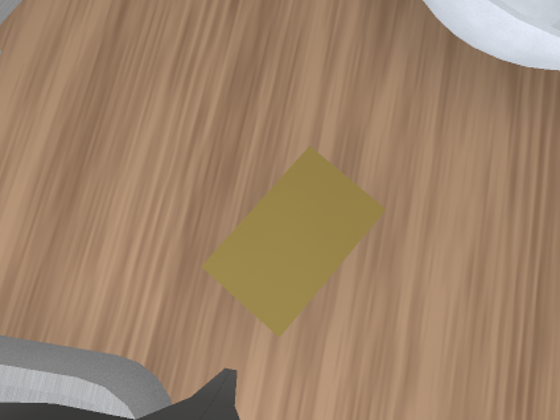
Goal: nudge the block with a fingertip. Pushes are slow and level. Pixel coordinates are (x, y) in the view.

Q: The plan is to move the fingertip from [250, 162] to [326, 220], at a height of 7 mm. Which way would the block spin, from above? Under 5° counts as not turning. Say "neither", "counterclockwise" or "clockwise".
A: clockwise
